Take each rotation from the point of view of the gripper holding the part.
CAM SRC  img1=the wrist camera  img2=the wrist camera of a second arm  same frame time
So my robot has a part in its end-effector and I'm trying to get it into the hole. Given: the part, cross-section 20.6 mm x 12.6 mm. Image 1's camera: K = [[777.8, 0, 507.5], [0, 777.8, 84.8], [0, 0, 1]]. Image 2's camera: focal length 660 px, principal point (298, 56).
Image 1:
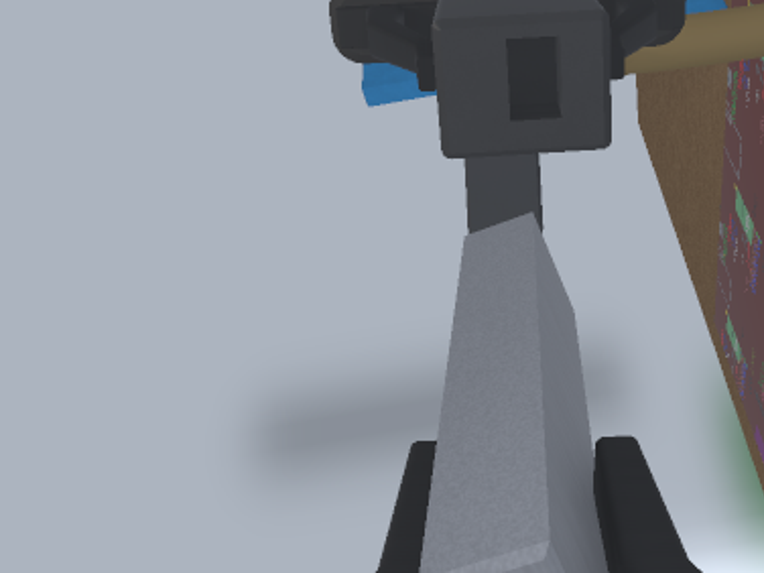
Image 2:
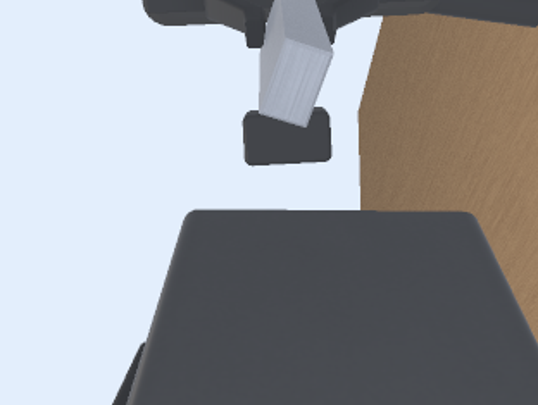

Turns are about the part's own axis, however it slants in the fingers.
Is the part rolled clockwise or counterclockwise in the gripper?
Counterclockwise
